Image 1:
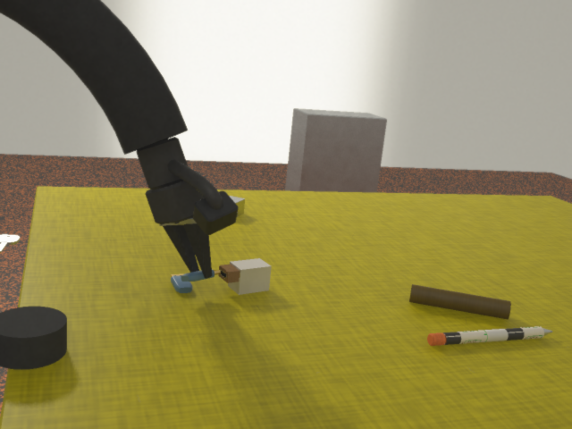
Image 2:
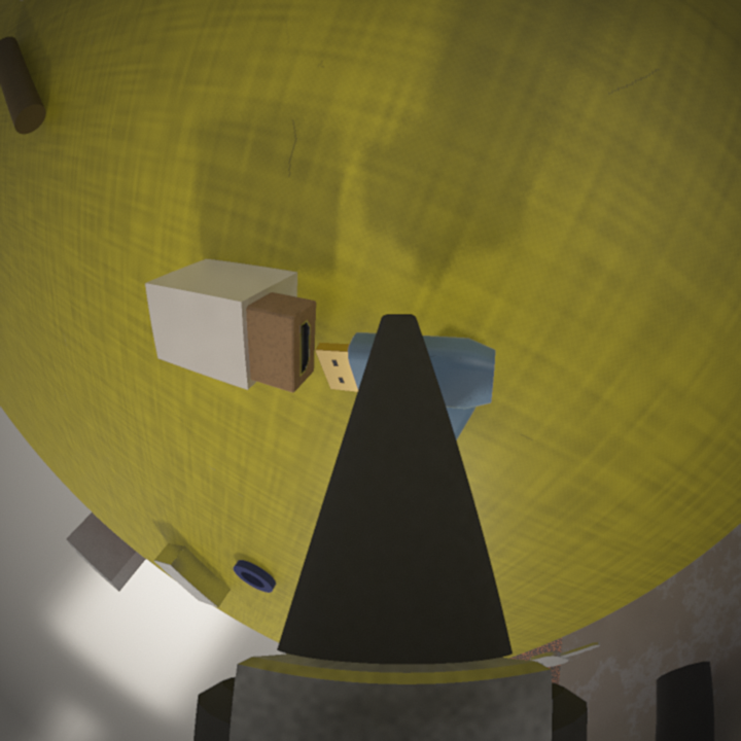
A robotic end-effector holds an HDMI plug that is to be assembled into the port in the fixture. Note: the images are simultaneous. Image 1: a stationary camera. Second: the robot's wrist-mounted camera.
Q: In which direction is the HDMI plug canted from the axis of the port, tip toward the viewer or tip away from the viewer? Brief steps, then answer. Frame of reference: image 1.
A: If it were straight, the HDMI plug would be seen about 65° from end-on
It's seen about 54° from end-on
Its rear end leans 65 - 54 = 11° toward the viewer, so its tip points away from the viewer
Answer: away
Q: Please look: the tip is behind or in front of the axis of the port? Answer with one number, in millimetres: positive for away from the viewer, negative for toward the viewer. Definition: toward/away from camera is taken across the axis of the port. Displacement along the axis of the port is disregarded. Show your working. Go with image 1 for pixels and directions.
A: Image 1: tip at x=216, y=271, port at x=223, y=274
Image 2: tip at x=325, y=364, port at x=305, y=347
Let g be the gap along the axis, d the offset away from image 1's camera, and s the offset downward in image 1
s ≈ -3.3 mm
In image 1 it looks 6.8 mm out along the axis: 0.9 g + 0.44 d = 6.8
In image 2 it looks 2.8 mm across the axis (down is positive): 0.58 d - 0.82 s = 2.8
Solving: g = 7.5 mm, d = 0.2 mm
Answer: 0.2
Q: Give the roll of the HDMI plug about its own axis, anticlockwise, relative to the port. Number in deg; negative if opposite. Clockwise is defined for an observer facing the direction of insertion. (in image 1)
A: 19
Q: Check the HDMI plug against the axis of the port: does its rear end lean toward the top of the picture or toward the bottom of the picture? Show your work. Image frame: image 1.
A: Tip at x=216, y=271
30 mm back along its center line: x=193, y=276
If it were straight, that would be at x=190, y=274
The difference has a component of 2.1 px toward the bottom of the picture
At about 0.96 px/mm, that's 2.1 / 0.96 = 2.2 mm
Its rear end leans asin(2.2 / 30) = 4° that way, so its tip points toward the top of the picture
Answer: down
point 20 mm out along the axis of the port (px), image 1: x=206, y=276
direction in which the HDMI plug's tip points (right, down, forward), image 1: [0.72, -0.11, 0.68]
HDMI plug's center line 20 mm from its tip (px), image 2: x=403, y=370
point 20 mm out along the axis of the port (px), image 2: x=377, y=365
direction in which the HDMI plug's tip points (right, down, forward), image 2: [-0.94, -0.08, 0.32]
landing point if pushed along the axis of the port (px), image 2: x=299, y=357
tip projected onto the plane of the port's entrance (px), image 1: x=222, y=271
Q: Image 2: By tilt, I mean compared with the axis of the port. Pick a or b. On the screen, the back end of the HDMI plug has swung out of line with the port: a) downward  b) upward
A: b
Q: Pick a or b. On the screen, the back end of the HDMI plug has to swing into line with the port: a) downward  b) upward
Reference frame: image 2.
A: a
